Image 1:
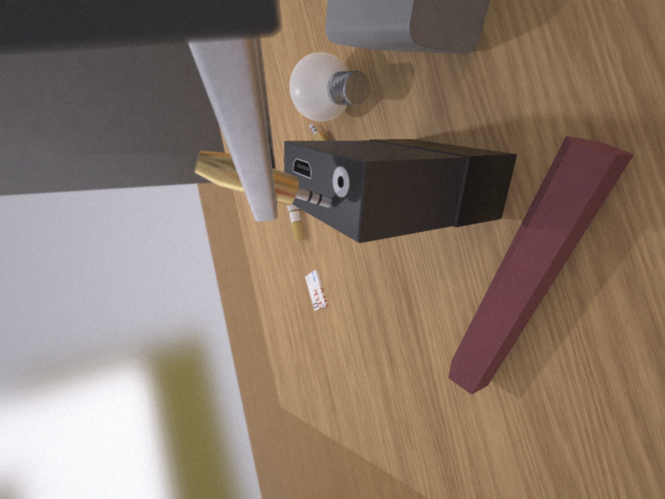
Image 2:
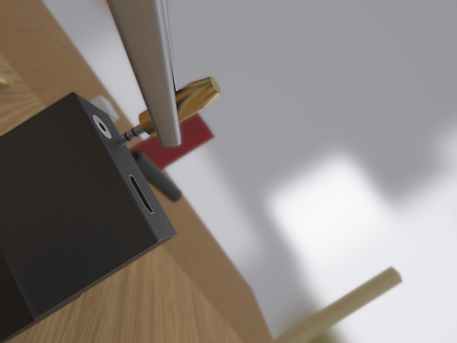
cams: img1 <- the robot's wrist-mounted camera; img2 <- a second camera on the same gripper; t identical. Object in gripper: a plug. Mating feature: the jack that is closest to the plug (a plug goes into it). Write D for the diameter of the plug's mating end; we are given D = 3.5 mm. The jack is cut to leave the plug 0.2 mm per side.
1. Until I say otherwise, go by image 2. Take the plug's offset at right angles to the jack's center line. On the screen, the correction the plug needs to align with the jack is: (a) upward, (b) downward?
(a) upward
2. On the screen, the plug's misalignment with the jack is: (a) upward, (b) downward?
(b) downward
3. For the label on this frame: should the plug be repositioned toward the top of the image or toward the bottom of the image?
Top
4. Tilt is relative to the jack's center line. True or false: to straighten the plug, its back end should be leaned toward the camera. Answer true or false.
false
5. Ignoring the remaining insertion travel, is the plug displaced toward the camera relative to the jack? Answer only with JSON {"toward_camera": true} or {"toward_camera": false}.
{"toward_camera": false}
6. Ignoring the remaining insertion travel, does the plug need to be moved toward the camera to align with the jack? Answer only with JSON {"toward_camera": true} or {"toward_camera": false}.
{"toward_camera": true}
